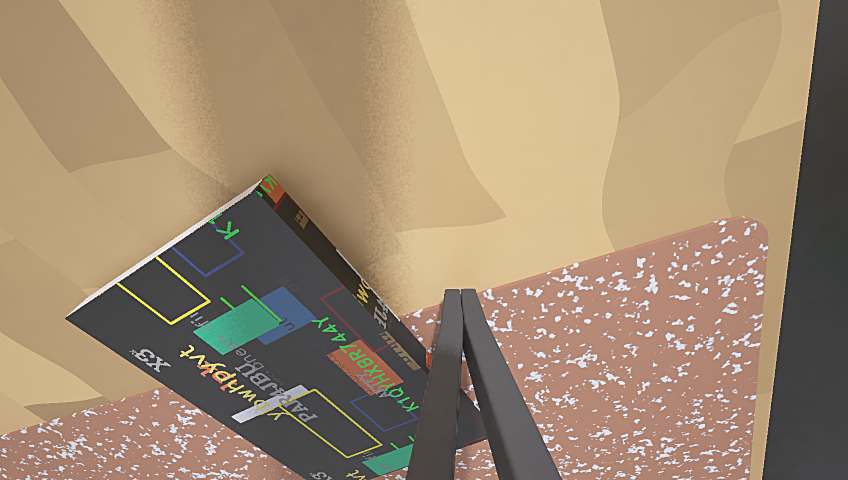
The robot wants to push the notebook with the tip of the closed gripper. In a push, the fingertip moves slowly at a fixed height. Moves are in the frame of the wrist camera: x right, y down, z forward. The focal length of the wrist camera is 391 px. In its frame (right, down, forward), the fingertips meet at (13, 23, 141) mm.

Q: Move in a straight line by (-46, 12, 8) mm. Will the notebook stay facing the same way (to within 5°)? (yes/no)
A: no

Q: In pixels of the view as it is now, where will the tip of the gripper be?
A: (337, 332)

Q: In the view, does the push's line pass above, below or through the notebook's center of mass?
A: Above it

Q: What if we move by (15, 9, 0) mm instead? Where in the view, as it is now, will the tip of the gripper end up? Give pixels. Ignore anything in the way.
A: (502, 328)

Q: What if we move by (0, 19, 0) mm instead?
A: (459, 356)

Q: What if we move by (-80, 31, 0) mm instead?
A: (236, 391)
